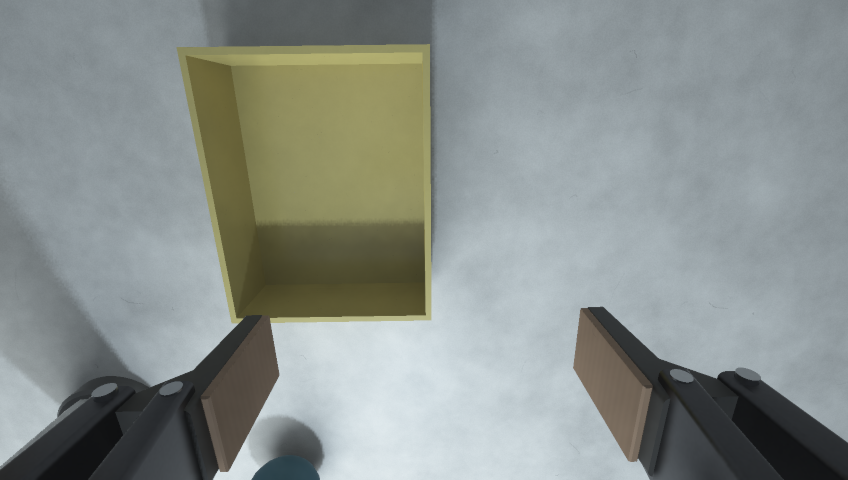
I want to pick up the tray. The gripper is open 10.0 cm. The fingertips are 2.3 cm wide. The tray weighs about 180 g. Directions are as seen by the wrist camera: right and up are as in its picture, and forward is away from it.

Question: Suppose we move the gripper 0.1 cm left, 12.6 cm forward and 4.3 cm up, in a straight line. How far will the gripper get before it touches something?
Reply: All the way

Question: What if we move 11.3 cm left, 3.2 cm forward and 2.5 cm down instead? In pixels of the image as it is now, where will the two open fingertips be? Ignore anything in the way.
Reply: (35, 384) and (275, 379)

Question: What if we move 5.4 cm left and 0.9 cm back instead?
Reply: (87, 354) and (412, 346)
